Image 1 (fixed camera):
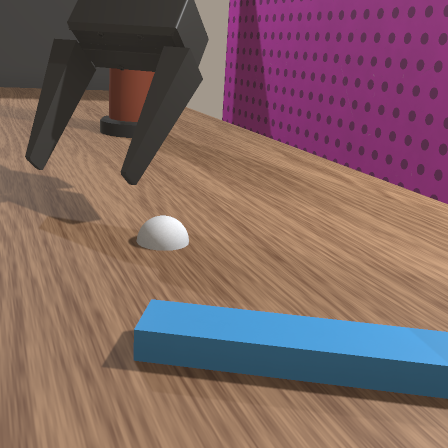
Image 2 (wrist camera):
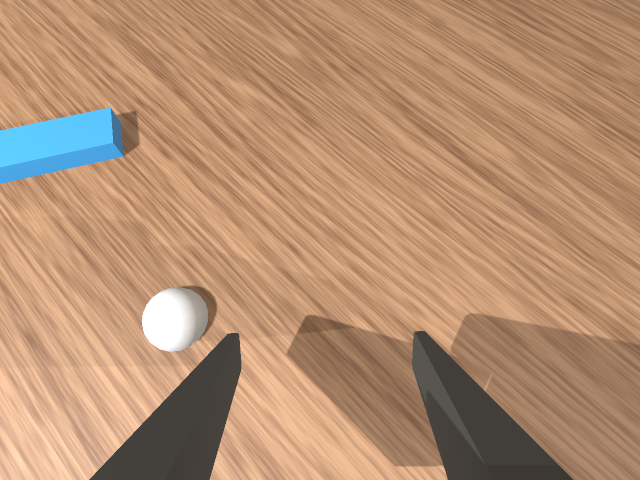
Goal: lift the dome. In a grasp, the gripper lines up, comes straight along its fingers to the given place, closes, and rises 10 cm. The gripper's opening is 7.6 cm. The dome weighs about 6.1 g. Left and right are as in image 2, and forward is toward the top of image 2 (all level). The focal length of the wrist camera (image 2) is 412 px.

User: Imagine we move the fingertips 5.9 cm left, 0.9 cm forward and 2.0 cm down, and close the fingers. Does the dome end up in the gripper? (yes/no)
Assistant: no

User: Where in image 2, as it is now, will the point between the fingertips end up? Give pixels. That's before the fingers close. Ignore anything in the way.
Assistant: (207, 338)
